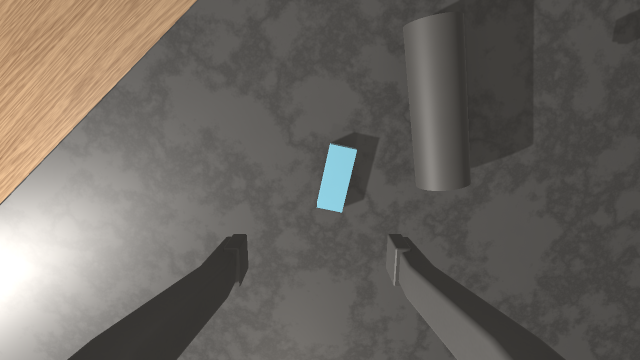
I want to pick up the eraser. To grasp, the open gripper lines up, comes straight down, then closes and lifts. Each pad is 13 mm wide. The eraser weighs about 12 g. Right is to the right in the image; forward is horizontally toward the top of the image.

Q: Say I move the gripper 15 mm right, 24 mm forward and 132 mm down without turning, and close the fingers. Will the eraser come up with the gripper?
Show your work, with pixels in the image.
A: Open fingertips: (299, 153) and (371, 154)
Their height above the table: 7 mm
Way in: clear.
The fingers overlap it by 5 mm from their tips.
Width at the pads: 22 mm
Once gripped, the pads press on it head-on.
Weight: about 12 g
Center of mass: (336, 177), 21 mm horizontally from the middle of where it's gripped
The pads can hold that.
Answer: Yes.
